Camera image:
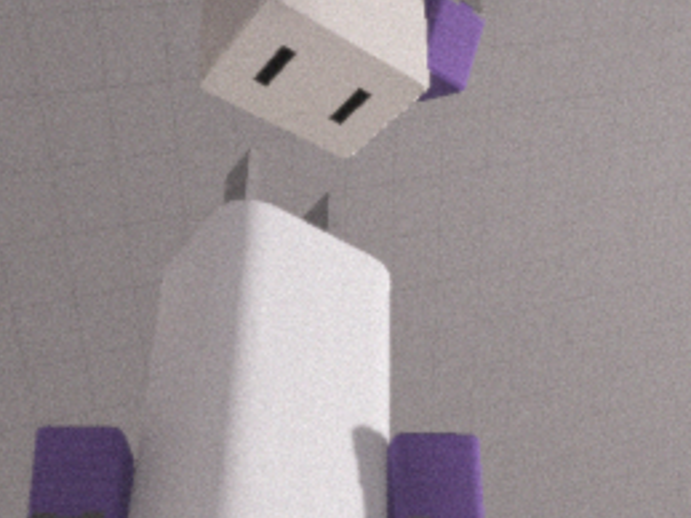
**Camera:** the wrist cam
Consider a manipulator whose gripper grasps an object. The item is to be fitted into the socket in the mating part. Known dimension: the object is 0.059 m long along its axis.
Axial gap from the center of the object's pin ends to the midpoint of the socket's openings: 12 mm

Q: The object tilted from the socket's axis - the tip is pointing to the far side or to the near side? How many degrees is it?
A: Far side, 8 degrees

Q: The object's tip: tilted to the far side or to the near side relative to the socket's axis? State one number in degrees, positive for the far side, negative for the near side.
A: 8
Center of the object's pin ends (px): [282, 183]
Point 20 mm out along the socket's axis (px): [313, 213]

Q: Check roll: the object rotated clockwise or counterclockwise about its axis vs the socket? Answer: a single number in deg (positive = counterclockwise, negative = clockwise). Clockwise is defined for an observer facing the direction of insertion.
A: 2

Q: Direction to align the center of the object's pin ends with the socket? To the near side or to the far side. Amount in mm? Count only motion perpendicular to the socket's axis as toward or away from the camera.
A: Near side, 5 mm

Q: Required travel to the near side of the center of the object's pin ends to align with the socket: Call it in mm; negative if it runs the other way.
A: 5

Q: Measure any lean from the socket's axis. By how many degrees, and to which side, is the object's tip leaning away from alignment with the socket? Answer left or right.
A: 3 degrees, right

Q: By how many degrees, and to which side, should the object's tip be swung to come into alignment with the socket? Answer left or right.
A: 3 degrees, left

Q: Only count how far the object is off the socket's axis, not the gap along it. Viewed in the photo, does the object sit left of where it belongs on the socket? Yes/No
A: Yes

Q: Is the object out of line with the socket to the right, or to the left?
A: left
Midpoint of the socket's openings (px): [313, 87]
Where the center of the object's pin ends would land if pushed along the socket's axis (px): [283, 115]

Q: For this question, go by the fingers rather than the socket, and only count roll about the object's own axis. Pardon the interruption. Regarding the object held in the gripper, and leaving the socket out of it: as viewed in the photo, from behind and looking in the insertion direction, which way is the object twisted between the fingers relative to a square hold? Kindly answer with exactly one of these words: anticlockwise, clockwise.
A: clockwise

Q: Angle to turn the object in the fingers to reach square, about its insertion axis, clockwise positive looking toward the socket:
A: -32°

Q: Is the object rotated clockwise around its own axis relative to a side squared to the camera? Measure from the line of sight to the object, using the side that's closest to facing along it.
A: Yes
